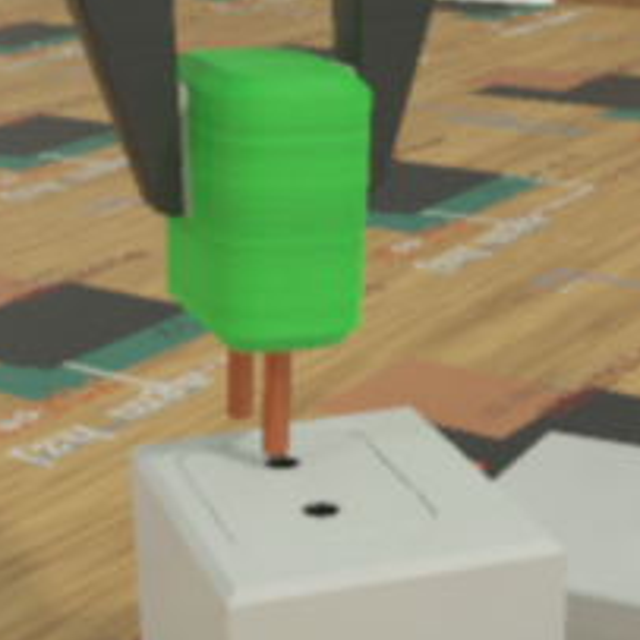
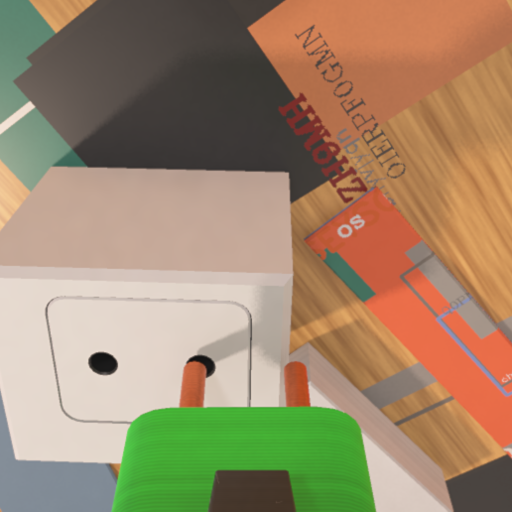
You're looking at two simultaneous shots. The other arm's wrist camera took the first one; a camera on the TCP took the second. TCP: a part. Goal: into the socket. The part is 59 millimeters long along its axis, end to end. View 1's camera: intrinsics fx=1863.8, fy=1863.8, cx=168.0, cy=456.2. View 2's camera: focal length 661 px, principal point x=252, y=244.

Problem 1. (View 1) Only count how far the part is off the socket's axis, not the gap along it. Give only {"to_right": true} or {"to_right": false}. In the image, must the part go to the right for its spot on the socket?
{"to_right": true}
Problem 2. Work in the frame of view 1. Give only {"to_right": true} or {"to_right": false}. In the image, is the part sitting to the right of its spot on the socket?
{"to_right": false}
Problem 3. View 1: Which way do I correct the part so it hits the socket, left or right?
right
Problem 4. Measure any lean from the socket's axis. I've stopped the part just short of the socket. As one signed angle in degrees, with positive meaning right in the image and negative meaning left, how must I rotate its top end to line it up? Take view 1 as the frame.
-3°
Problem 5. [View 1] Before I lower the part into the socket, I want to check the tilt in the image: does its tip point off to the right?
No
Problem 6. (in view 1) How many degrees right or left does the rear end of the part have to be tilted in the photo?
3° left.
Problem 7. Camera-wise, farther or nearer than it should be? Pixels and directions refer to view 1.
Farther
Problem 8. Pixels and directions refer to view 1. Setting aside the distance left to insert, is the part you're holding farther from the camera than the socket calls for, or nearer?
Farther
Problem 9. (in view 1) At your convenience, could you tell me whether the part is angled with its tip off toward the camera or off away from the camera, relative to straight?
Toward
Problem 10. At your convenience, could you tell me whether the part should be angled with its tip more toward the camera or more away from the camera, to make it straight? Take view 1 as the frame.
Away
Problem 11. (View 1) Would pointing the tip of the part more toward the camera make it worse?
Yes
